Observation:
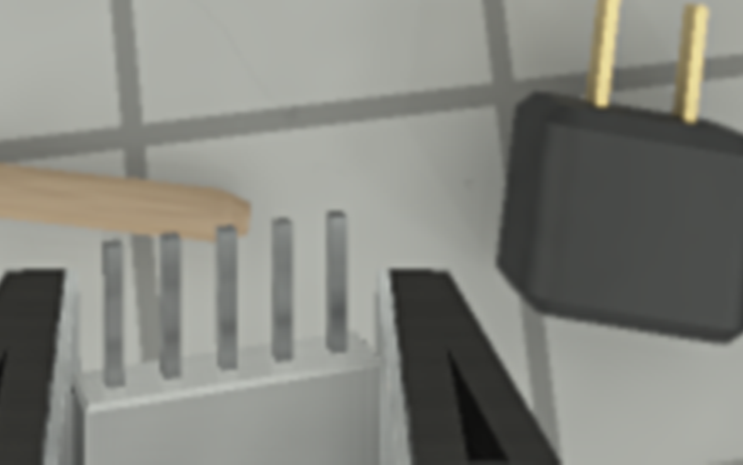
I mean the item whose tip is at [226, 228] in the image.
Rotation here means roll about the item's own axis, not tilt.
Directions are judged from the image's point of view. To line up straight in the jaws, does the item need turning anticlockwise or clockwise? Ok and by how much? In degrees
17 degrees clockwise

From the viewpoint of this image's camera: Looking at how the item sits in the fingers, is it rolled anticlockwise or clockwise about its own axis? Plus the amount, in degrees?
17 degrees anticlockwise
